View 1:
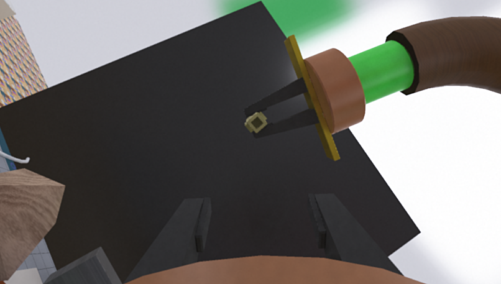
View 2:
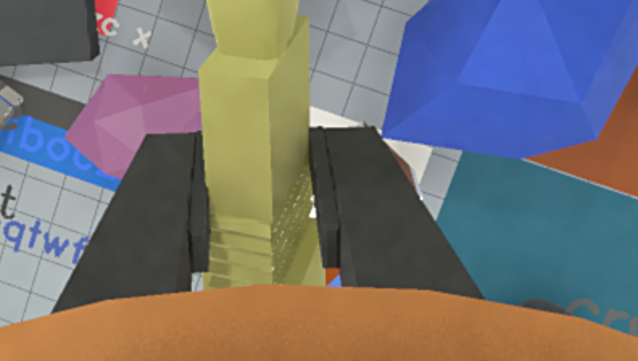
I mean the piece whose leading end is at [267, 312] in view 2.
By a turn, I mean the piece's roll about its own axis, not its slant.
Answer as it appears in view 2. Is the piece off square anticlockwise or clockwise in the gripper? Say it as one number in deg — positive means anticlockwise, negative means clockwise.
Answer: -19
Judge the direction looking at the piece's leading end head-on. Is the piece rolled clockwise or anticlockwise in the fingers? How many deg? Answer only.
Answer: anticlockwise, 19°
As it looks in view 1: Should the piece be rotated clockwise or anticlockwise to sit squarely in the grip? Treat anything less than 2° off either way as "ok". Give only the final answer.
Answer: clockwise
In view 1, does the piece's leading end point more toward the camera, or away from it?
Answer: toward
